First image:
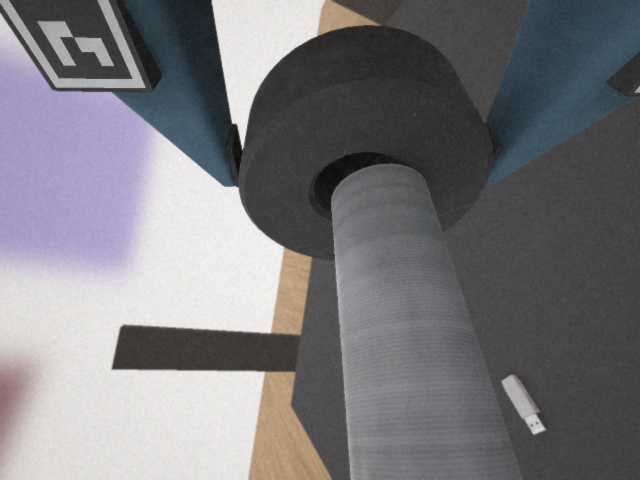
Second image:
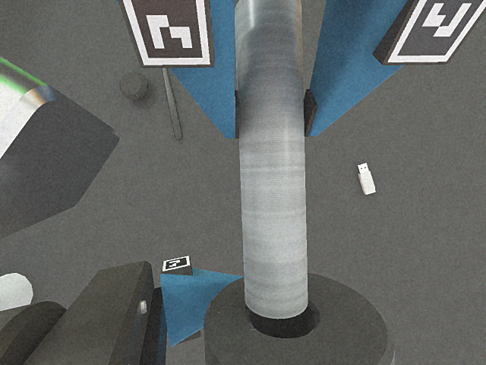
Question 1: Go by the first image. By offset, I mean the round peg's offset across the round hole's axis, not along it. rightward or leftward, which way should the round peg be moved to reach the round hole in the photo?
leftward
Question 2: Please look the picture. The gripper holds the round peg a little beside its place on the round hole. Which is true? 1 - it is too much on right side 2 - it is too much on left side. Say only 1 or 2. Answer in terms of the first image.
1
